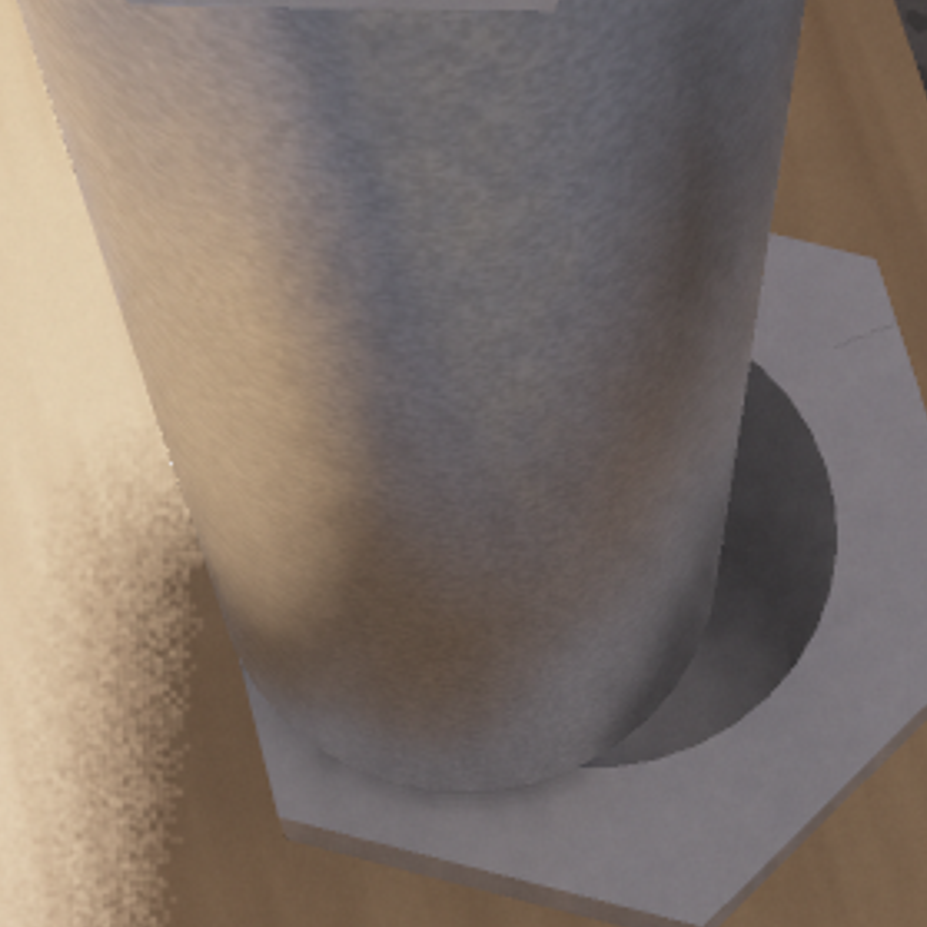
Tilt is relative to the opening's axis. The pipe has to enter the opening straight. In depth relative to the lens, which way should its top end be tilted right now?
Toward the lens

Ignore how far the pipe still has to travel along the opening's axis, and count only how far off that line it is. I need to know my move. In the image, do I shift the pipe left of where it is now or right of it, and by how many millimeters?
Right of it, 5 mm

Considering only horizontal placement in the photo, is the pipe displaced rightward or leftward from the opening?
It's displaced leftward.

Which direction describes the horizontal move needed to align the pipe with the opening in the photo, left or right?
Right

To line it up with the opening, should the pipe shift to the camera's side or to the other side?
the other side

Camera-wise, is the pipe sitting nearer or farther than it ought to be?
nearer

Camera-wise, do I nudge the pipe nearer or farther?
farther
